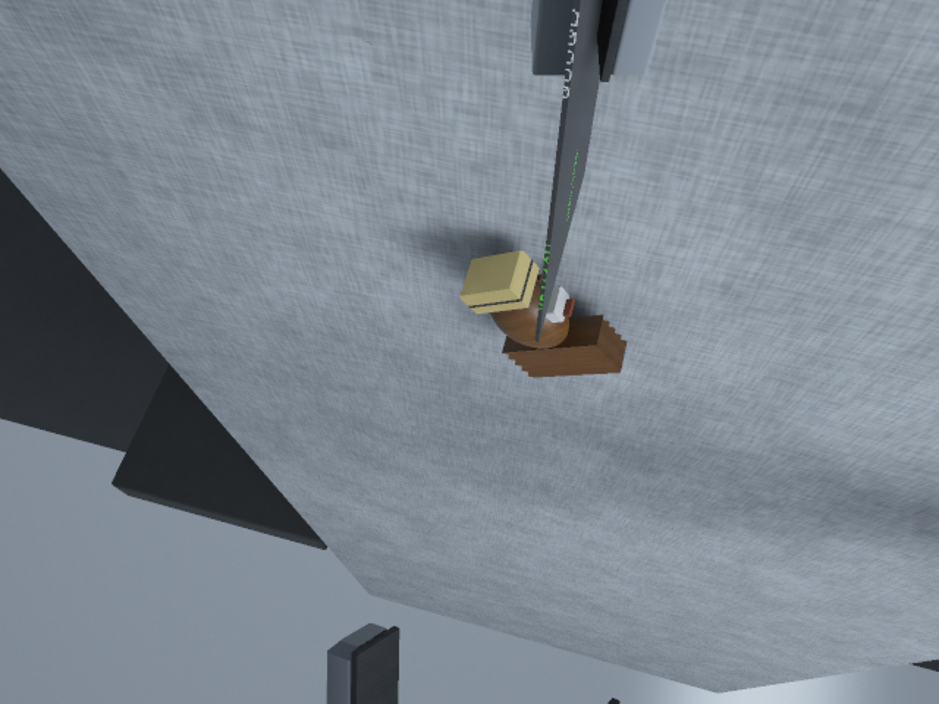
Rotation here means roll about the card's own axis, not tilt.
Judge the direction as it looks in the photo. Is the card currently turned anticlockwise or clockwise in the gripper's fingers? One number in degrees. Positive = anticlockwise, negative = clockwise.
-15
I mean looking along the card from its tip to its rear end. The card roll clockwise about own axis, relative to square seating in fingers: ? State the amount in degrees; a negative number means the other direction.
-15
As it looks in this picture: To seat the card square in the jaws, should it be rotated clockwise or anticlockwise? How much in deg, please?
anticlockwise, 15°
